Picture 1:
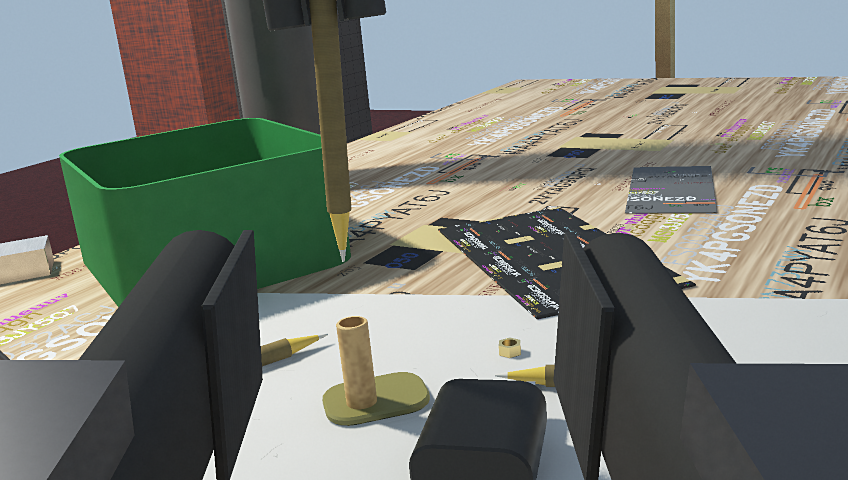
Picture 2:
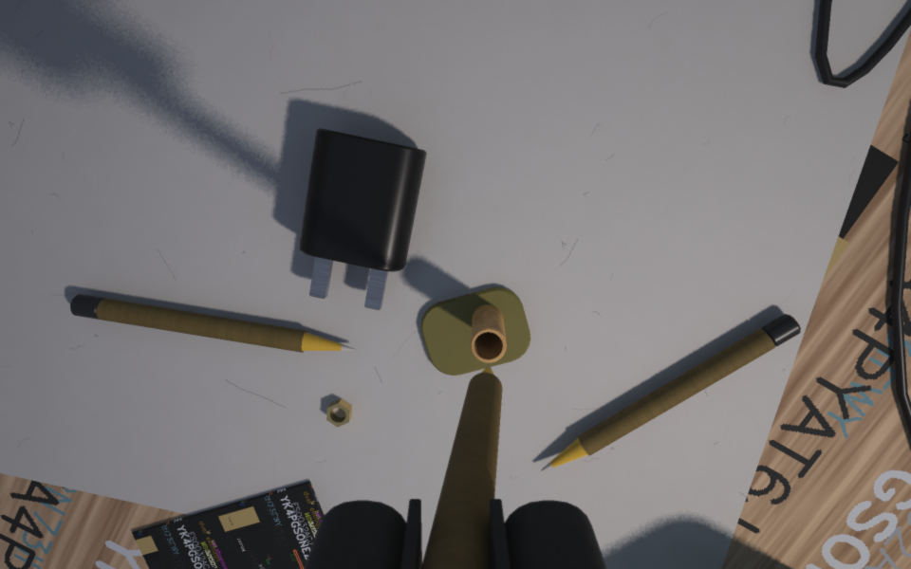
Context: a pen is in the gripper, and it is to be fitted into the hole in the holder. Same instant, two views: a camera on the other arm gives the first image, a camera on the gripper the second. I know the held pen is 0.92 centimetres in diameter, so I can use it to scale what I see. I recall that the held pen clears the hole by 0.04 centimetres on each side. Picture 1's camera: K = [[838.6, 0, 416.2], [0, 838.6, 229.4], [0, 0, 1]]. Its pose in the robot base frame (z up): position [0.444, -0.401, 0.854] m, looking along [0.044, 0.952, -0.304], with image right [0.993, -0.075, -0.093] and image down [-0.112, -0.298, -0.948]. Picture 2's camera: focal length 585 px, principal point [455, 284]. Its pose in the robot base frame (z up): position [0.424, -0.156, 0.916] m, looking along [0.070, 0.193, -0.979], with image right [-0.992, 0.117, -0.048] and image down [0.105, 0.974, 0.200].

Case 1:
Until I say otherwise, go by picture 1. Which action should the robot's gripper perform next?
Swing the pen's back end 2.5° to the left and 3.8° away from the viewer, pivoting on its leading end. Shift the pen 1.6 mm away from the viewer. Then push it straight in.
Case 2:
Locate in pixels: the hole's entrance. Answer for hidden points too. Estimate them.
[351, 322]
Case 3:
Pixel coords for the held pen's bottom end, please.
[343, 261]
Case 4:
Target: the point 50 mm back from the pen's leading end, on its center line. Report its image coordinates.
[333, 134]
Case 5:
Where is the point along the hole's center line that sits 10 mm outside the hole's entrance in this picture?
[348, 298]
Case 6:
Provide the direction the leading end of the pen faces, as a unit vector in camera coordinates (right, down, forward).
[0.04, 0.93, 0.36]
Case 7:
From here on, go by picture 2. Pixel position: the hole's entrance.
[488, 346]
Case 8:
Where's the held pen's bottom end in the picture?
[488, 366]
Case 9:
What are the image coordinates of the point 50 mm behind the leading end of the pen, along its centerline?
[478, 431]
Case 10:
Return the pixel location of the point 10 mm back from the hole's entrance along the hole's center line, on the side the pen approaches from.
[488, 355]
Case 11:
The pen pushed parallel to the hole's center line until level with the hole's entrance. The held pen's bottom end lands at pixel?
[488, 341]
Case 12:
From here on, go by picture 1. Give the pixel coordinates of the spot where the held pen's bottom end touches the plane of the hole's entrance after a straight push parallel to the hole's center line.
[351, 323]
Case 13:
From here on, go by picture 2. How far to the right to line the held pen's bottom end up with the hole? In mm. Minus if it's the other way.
0.0
